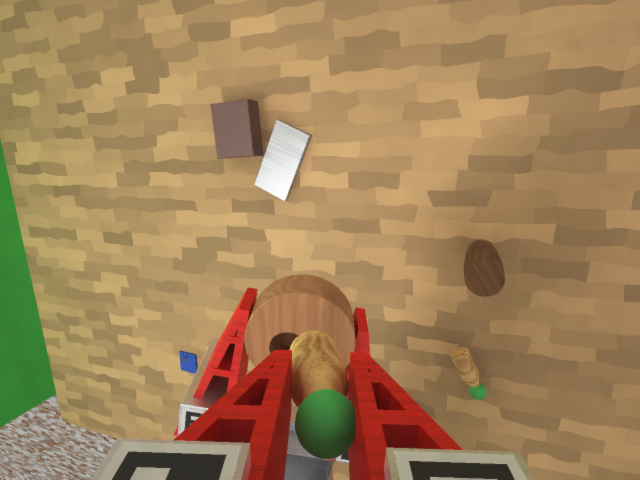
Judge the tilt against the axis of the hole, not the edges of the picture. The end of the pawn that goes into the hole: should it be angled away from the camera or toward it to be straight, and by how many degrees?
Toward the camera, 13°

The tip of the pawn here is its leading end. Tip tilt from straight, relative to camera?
13° away from the camera.

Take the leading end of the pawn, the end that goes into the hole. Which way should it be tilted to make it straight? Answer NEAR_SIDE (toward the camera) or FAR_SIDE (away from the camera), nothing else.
NEAR_SIDE

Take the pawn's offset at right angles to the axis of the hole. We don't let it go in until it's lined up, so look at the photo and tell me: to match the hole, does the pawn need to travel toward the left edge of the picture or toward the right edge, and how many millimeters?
Toward the left edge, 8 mm

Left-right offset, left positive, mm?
-8 mm

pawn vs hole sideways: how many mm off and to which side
8 mm, right

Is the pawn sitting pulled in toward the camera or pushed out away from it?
Pulled in toward the camera, 20 mm.

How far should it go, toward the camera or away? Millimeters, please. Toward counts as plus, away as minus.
-20 mm

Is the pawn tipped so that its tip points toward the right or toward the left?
Its tip points toward the left.
